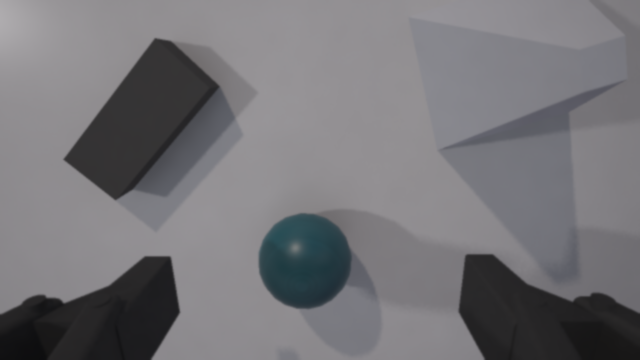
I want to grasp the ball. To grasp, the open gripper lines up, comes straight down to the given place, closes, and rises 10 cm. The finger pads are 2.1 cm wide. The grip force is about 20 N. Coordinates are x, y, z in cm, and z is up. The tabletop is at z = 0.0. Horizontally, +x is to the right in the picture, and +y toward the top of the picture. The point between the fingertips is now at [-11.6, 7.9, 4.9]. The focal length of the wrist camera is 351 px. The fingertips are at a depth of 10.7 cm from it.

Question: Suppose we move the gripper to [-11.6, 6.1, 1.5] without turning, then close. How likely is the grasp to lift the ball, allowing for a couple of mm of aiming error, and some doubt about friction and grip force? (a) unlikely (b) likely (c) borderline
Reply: b

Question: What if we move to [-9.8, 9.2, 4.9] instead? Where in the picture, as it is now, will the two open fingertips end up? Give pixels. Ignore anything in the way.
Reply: [231, 249] and [529, 247]

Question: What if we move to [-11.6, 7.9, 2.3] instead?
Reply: [203, 246] and [436, 244]

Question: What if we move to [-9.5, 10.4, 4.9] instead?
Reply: [237, 209] and [547, 206]

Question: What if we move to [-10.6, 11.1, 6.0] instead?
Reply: [180, 203] and [533, 200]

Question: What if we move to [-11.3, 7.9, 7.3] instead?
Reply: [146, 343] and [509, 343]

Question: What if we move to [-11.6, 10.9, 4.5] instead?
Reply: [168, 188] and [469, 185]
